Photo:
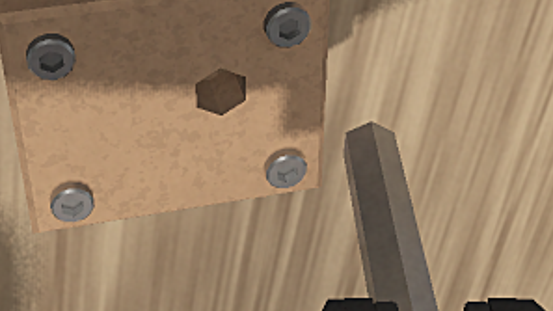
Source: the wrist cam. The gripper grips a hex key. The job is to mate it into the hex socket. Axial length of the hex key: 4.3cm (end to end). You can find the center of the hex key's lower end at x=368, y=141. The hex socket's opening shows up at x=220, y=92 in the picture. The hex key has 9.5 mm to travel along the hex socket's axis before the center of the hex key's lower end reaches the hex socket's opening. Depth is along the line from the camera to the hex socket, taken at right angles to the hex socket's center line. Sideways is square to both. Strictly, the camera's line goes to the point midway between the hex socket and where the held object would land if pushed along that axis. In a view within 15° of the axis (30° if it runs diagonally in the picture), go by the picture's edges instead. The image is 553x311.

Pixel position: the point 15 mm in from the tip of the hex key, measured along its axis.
x=386, y=230

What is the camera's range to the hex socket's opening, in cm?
12.1 cm

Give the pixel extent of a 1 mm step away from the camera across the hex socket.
6.7

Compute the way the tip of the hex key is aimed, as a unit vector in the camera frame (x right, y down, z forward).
[0.00, -0.58, 0.81]

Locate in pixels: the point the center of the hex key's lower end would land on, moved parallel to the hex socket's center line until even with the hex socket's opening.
x=343, y=96

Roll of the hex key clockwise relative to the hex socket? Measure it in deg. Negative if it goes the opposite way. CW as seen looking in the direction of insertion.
2

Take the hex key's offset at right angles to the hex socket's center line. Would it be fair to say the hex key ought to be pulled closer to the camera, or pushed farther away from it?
pulled

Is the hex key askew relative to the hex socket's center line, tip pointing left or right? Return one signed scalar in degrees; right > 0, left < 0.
11

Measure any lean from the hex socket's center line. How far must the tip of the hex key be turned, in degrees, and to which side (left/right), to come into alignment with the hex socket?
11 degrees, left

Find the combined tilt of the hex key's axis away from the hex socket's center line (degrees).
12
